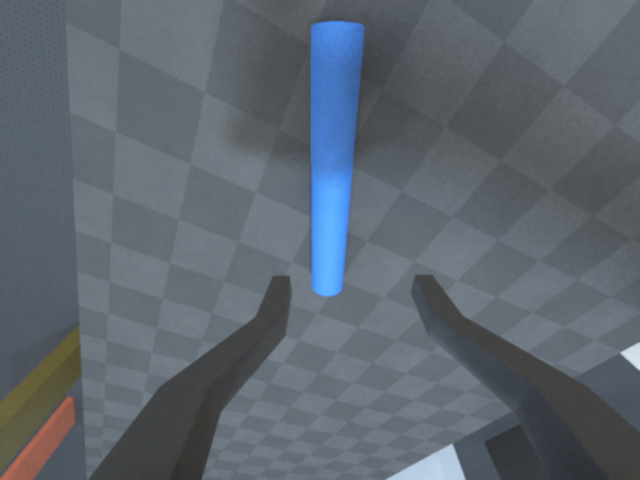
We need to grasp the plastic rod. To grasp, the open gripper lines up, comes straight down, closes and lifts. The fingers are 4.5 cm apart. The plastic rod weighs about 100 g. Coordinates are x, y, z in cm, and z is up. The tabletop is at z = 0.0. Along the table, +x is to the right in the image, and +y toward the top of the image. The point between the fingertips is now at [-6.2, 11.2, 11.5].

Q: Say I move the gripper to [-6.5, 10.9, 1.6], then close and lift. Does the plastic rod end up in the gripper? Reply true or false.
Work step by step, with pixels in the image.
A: Open fingertips: [302, 193] and [365, 192]
Their height above the table: 1.6 cm
Way in: clear.
The fingers overlap it by 1.3 cm from their tips.
Width at the pads: 2.7 cm
Once gripped, the pads press on it about 5° from head-on.
Weight: about 100 g
Center of mass: [331, 190], 0.2 cm horizontally from the middle of where it's gripped
The pads can hold that.
Answer: true

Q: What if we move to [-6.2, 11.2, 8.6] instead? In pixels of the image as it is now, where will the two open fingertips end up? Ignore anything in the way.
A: [297, 242] and [393, 241]

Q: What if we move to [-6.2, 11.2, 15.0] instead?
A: [276, 377] and [454, 377]

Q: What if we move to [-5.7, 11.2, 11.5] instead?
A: [305, 284] and [427, 283]

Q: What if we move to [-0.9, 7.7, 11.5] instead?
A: [415, 344] and [517, 344]

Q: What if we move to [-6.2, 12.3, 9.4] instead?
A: [294, 231] and [402, 230]

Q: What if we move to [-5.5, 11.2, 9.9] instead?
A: [312, 259] and [418, 258]

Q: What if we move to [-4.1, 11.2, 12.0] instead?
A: [350, 295] and [478, 294]

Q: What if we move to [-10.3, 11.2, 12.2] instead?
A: [172, 298] and [301, 297]
